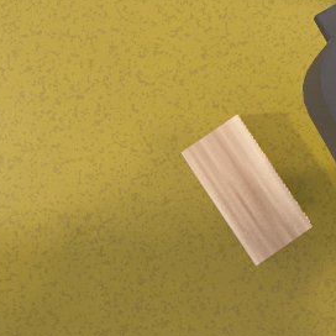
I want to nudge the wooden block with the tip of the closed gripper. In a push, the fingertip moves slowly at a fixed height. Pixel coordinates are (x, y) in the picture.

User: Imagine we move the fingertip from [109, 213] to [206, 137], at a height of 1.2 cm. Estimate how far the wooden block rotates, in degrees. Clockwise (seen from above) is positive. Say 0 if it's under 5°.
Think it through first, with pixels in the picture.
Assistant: In the picture, it goes mostly right.
The center of mass is at [246, 186].
The push's line passes above the center of mass.
Pushing right, above the center of mass, turns it clockwise.
Answer: 24
